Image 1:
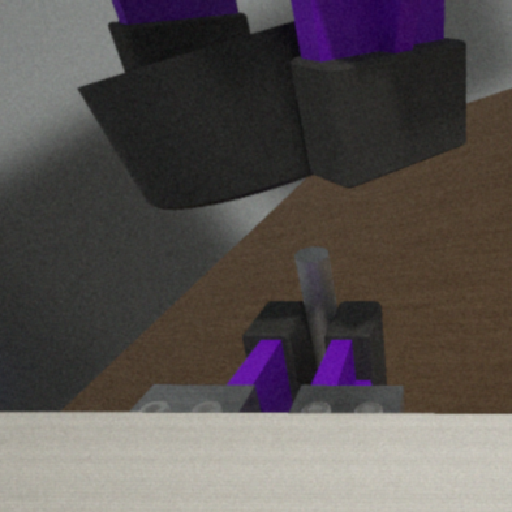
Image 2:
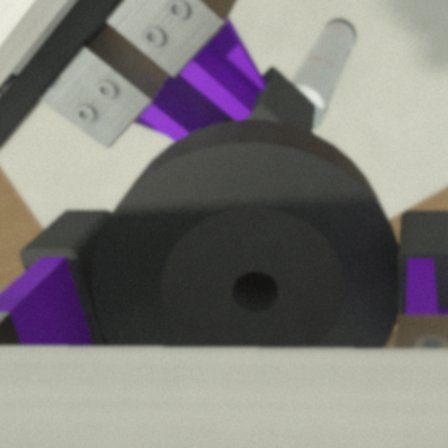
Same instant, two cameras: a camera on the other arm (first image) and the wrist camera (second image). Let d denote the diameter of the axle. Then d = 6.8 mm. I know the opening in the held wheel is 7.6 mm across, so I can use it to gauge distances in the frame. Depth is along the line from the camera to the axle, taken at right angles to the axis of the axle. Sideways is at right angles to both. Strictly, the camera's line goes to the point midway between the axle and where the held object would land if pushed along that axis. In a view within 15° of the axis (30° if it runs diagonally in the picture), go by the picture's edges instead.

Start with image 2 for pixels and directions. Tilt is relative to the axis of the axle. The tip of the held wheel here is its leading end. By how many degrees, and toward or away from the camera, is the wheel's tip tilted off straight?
12.9 degrees, away from the camera.
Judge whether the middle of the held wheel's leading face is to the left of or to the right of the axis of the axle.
Right
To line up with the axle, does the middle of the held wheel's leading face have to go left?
Yes
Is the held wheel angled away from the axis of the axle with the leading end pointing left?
Yes
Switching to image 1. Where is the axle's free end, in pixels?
(311, 254)
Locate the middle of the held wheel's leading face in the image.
(285, 152)
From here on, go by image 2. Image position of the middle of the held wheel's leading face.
(258, 248)
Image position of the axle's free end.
(255, 198)
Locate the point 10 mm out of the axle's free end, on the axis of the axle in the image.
(244, 219)
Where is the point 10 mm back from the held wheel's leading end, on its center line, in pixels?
(257, 269)
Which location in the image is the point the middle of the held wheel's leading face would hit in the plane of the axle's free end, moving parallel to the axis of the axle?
(278, 203)
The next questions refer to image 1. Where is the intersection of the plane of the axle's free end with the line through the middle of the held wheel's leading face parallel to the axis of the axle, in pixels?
(303, 244)
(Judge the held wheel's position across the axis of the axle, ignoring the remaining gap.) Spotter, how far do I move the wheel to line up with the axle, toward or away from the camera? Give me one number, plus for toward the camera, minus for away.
+5.0 mm
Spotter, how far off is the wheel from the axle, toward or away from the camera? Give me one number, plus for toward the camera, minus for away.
-5.0 mm
